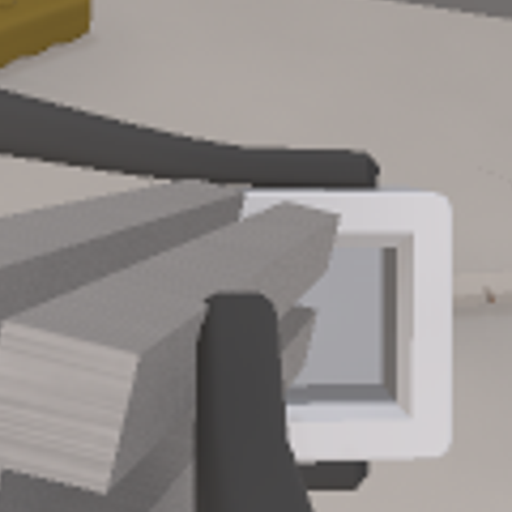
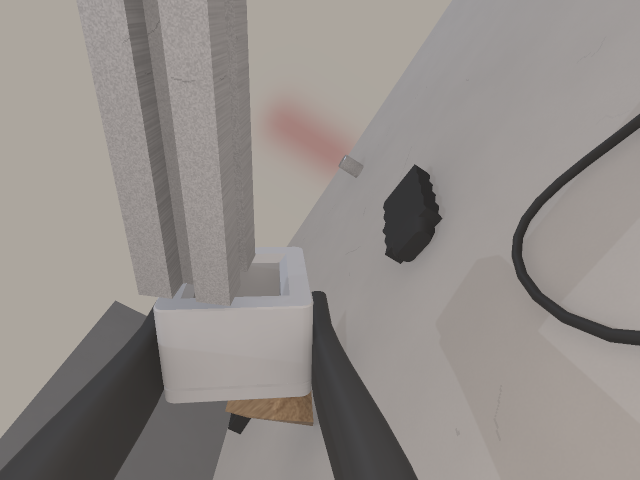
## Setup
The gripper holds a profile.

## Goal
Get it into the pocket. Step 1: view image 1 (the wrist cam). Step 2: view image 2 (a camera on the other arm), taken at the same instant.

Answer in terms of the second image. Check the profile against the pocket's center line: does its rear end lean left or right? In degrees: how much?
left, 1°

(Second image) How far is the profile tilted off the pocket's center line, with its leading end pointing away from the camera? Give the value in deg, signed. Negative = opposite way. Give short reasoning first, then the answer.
If it were straight, the profile would be seen about 64° from end-on
It's seen about 56° from end-on
Its rear end leans 64 - 56 = 8° closer to the camera, so its leading end points farther from the camera
Answer: 8

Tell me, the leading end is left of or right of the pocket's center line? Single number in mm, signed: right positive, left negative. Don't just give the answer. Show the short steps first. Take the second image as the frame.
Leading end at [201, 273], pocket at [239, 273]
Gap along the axis ≈ 4.9 mm
Pushed straight in, it lands at [203, 292]
Its miss has a component of 37.4 px left
Scale that way ≈ 4.17 px/mm
Offset = 37.4 / 4.17 = 9.0 mm
Answer: -9.0

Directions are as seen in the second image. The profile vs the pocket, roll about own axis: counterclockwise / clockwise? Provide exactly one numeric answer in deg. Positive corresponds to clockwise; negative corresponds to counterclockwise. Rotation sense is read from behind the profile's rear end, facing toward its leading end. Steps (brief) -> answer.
Across its leading end, its midline runs from [160, 268] to [243, 278]
Matched to the pocket, that would run from [156, 274] to [245, 272]
So it's rolled about 13° clockwise
Answer: 13

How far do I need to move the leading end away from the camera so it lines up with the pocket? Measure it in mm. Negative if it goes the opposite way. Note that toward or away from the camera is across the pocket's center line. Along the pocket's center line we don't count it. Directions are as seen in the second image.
8.6

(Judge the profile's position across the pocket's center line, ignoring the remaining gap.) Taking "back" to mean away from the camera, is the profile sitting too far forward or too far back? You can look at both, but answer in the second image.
too far forward

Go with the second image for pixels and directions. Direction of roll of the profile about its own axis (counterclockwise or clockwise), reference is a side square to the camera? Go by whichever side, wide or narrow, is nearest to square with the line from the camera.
clockwise
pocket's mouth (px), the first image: [319, 327]
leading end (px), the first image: [247, 271]
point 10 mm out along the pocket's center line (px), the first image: [325, 335]
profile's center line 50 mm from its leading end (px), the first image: [185, 312]
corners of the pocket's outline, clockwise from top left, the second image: [204, 257], [279, 256], [280, 291], [191, 294]
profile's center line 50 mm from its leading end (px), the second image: [174, 33]
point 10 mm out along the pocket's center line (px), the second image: [237, 237]
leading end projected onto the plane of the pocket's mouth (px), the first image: [246, 268]
